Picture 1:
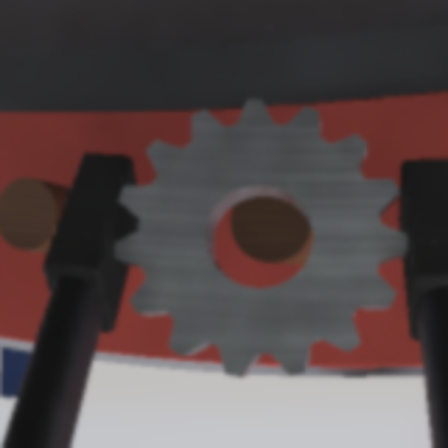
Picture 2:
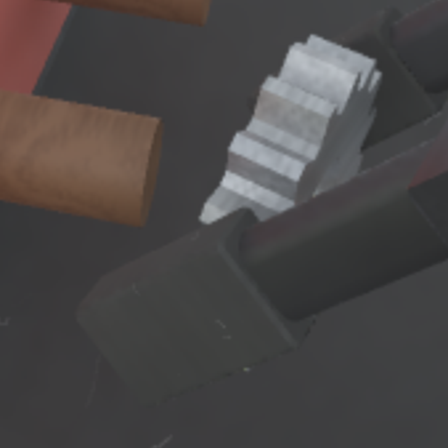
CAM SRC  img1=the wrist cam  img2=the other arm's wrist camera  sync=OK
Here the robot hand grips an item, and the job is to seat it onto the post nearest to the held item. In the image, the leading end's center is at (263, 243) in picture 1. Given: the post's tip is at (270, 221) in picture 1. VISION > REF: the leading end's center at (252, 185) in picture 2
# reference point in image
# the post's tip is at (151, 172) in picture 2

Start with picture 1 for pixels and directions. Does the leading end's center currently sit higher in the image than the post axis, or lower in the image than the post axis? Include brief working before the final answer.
Leading end at (263, 243), post at (270, 221)
Gap along the axis ≈ 13.0 mm
Pushed straight on, it lands at (293, 246)
Its miss has a component of 21.8 px down in the image
Scale that way ≈ 6.17 px/mm
Offset = 21.8 / 6.17 = 3.5 mm
So: Lower

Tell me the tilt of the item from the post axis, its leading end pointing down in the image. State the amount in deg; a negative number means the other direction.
7

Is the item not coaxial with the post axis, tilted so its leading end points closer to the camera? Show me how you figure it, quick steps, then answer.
Leading end at (263, 243)
10 mm back along its center line: (257, 234)
If it were straight, that would be at (236, 240)
The difference has a component of 19.2 px closer to the camera
At about 7.18 px/mm, that's 19.2 / 7.18 = 2.7 mm
Its tail end leans asin(2.7 / 10) = 16° that way, so its leading end points farther from the camera
So: No

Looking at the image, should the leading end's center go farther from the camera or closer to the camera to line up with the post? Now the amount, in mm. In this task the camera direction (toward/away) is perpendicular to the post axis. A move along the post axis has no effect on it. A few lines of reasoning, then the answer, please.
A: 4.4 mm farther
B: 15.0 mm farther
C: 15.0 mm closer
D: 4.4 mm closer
Picture 1: leading end at (263, 243), post at (270, 221)
Picture 2: leading end at (252, 185), post at (151, 172)
Let g be the gap along the axis, d the offset away from picture 1's camera, and s the offset downward in picture 1
s ≈ 3.5 mm
In picture 1 it looks 0.4 mm out along the axis: 0.35 g + 0.93 d - 0.03 s = 0.4
In picture 2 it looks 12.3 mm out along the axis: 0.99 g + 0.09 d - 0.06 s = 12.3
Solving: g = 13.0 mm, d = -4.4 mm
So: A
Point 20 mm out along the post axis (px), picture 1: (218, 211)
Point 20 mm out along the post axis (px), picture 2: (309, 202)
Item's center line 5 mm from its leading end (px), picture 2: (290, 203)
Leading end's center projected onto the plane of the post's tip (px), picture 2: (148, 165)

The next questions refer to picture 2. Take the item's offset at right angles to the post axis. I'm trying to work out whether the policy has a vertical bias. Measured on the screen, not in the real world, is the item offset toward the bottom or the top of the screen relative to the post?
Top

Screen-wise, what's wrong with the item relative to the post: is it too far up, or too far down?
It's too far up on the screen.
